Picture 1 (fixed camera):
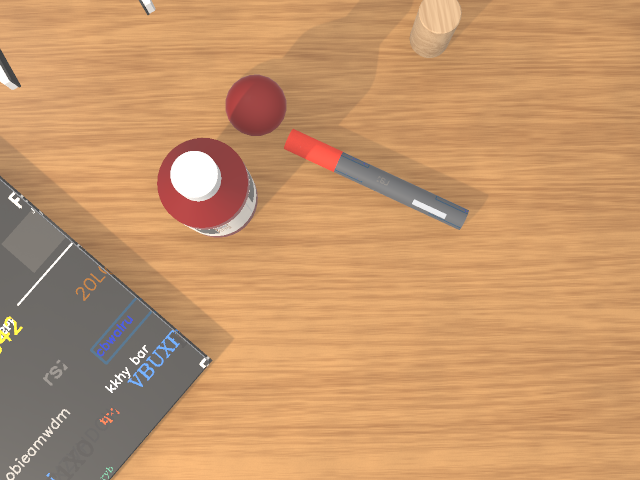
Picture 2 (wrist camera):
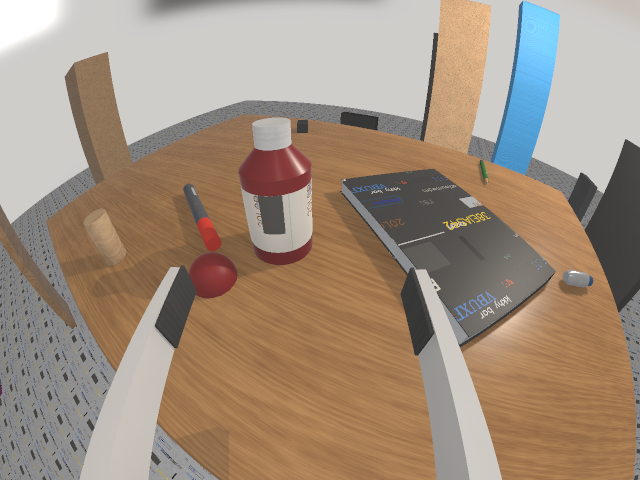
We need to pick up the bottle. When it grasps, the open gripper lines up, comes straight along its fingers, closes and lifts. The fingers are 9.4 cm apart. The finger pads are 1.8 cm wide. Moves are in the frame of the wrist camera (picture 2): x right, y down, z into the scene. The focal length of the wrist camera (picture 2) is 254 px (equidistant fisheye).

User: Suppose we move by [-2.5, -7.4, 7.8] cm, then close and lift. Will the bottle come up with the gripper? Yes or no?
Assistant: Yes

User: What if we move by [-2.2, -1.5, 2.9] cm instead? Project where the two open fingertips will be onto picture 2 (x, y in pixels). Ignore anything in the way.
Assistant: [181, 243] and [346, 244]

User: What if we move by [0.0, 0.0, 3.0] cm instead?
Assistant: [216, 270] and [387, 272]

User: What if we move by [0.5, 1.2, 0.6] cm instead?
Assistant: [207, 301] and [409, 303]

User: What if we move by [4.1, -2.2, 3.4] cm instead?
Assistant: [288, 230] and [450, 231]

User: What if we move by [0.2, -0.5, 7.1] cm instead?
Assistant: [241, 257] and [375, 258]

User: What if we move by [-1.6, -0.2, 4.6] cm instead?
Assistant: [203, 264] and [354, 266]

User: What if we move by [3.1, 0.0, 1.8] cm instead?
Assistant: [266, 275] and [448, 273]

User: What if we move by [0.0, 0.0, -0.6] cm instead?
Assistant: [184, 280] and [409, 283]
